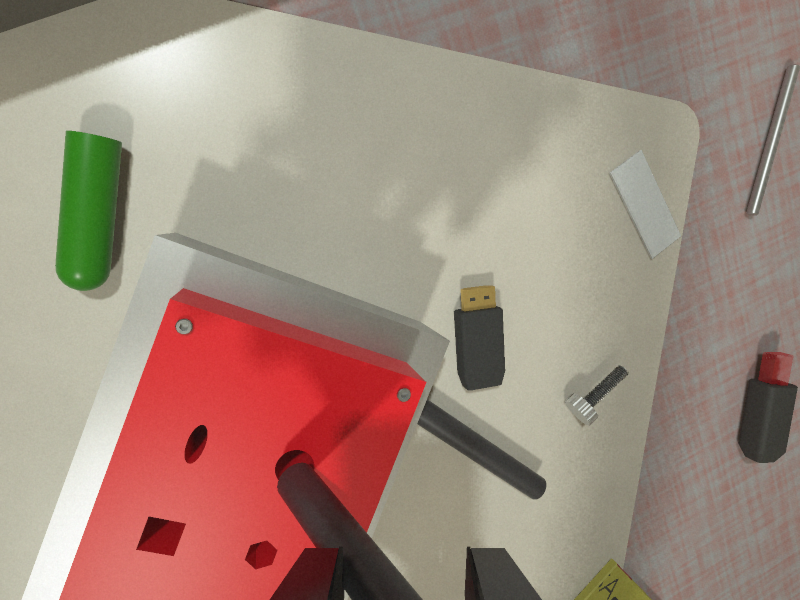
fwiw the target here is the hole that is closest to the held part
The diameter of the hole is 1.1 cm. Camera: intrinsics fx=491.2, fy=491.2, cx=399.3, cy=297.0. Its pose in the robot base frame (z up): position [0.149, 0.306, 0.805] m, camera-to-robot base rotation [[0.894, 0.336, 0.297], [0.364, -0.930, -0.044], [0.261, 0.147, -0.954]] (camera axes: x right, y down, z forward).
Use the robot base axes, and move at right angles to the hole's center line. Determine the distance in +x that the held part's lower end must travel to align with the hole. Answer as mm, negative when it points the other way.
0
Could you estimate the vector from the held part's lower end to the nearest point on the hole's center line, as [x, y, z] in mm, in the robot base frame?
[-0.3, 0.8, 0.0]
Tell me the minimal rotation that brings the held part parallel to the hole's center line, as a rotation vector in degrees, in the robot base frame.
[1, -21, 0]
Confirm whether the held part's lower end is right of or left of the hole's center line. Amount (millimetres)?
0 mm
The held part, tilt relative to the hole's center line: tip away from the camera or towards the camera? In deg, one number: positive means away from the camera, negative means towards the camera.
-9
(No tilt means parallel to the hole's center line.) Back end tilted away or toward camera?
away
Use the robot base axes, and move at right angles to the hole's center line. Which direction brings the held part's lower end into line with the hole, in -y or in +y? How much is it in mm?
1 mm +y
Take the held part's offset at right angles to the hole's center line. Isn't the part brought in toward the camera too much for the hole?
No
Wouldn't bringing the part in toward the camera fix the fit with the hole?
Yes
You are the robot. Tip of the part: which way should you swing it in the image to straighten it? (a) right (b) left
a
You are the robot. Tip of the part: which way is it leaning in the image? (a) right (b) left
b
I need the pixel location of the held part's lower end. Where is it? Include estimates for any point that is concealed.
[295, 480]
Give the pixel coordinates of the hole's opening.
[294, 468]
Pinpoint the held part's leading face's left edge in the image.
[277, 489]
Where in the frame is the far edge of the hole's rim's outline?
[297, 486]
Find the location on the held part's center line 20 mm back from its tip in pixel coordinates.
[329, 525]
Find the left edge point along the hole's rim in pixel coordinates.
[275, 472]
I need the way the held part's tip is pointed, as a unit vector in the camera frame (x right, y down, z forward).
[-0.57, -0.25, 0.78]
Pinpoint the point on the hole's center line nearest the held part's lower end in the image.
[296, 477]
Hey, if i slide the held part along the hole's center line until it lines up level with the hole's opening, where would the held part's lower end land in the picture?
[294, 471]
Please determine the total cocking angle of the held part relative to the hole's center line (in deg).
21
